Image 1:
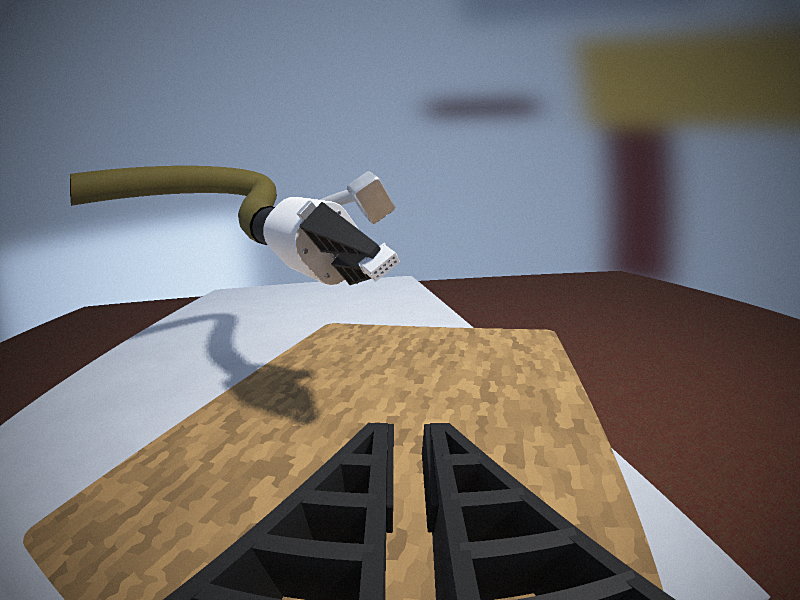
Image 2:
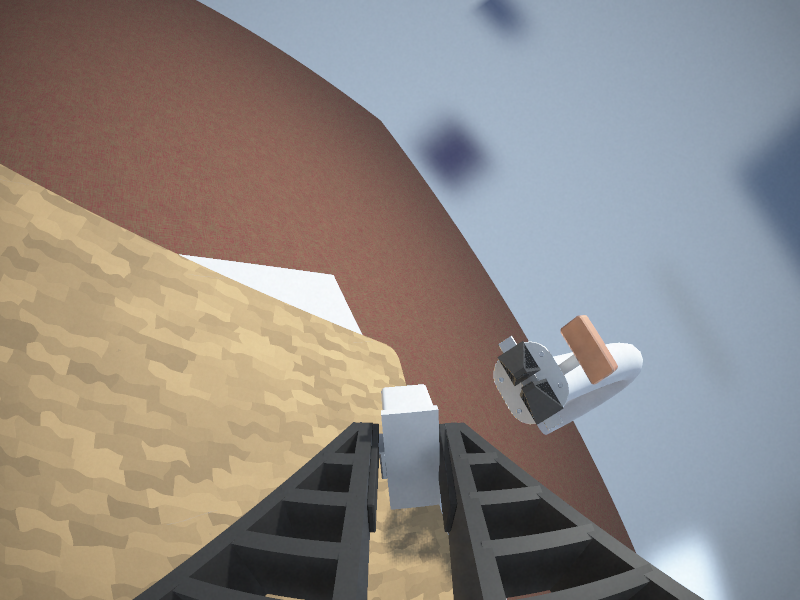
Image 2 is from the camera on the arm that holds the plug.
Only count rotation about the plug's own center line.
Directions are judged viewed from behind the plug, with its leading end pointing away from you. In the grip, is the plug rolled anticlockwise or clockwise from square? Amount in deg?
5 degrees anticlockwise
